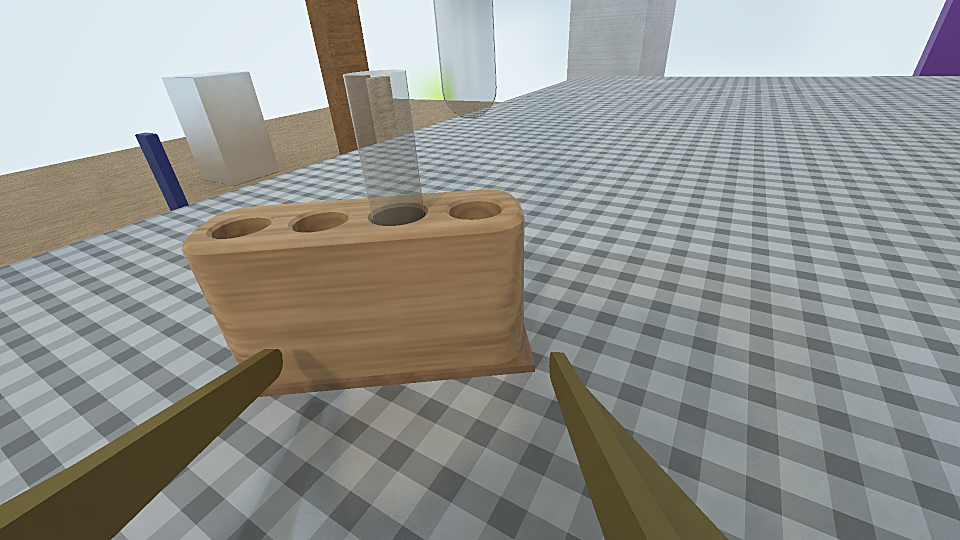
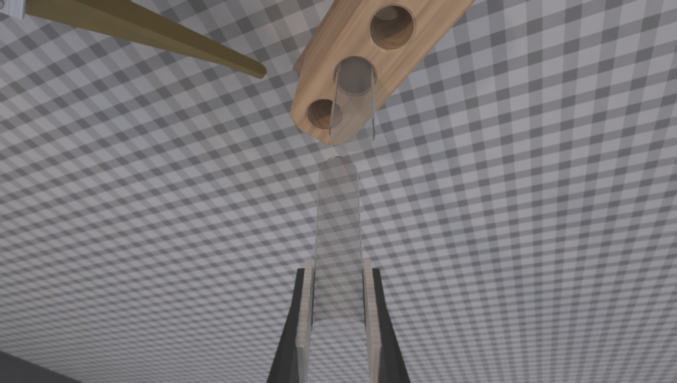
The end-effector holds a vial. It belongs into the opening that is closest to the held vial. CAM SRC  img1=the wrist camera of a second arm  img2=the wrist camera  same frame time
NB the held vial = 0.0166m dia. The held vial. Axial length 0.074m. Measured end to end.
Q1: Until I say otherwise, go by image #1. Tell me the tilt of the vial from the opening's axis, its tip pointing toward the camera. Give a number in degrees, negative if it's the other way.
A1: 3

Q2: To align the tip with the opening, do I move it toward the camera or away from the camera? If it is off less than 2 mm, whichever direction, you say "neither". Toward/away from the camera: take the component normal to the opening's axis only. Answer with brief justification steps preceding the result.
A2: Image #1: tip at [471, 118], opening at [475, 207]
Image #2: tip at [338, 162], opening at [324, 116]
Let g be the gap along the axis, d the offset away from image #1's camera, and s the offset to the right in image #1
s ≈ 0.6 mm
In image #1 it looks 27.7 mm out along the axis: 0.93 g + 0.37 d = 27.7
In image #2 it looks 8.9 mm across the axis (right is positive): 0.89 d - 0.46 s = 8.9
Solving: g = 25.7 mm, d = 10.3 mm
So: toward
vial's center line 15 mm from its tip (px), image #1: [467, 64]
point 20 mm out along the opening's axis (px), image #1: [471, 144]
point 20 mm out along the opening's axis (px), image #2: [320, 142]
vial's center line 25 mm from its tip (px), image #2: [338, 205]
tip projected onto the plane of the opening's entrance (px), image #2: [341, 128]
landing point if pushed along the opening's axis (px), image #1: [476, 196]

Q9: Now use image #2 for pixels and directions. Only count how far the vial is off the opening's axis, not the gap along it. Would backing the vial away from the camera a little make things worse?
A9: Yes

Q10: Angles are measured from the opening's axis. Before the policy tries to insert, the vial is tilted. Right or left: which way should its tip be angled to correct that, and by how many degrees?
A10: Right, 3 degrees

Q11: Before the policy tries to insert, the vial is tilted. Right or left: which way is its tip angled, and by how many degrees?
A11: Left, 3 degrees
